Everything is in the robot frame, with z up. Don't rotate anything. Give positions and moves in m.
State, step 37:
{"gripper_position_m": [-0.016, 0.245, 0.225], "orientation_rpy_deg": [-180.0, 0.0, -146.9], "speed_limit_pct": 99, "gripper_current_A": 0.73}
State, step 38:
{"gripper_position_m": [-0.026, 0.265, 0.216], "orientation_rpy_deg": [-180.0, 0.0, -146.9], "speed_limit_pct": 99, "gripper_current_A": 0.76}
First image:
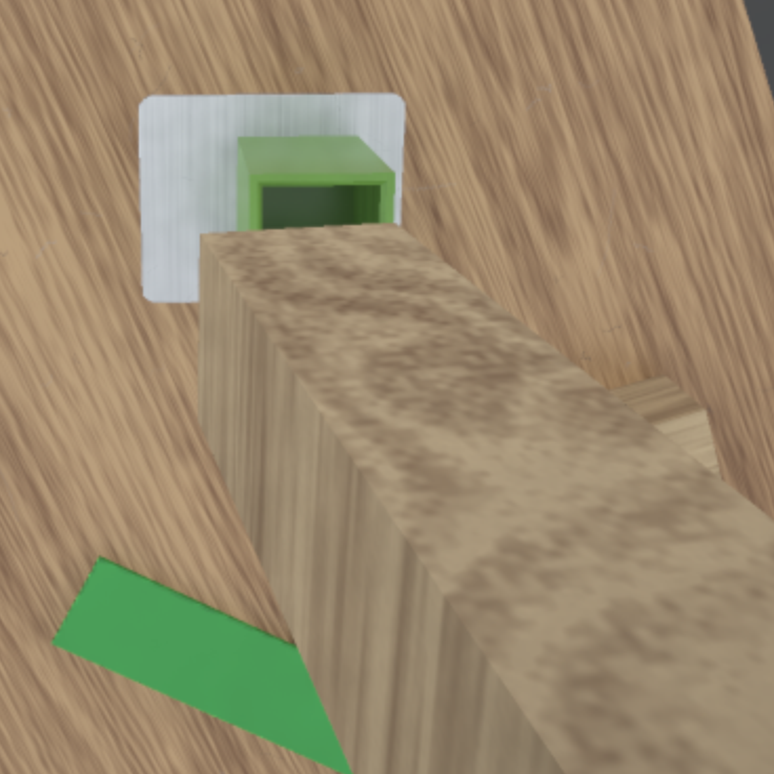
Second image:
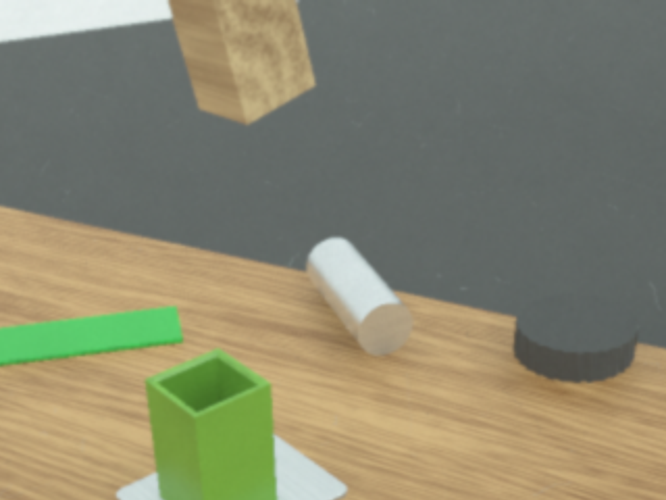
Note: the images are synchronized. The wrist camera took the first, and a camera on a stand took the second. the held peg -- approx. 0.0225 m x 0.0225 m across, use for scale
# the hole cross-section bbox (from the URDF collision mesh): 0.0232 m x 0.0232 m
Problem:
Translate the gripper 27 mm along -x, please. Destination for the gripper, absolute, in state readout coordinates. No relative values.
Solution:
[-0.053, 0.265, 0.216]
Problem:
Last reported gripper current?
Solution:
0.76 A
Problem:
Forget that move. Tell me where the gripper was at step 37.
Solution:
[-0.016, 0.245, 0.225]
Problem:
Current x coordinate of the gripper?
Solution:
-0.026 m
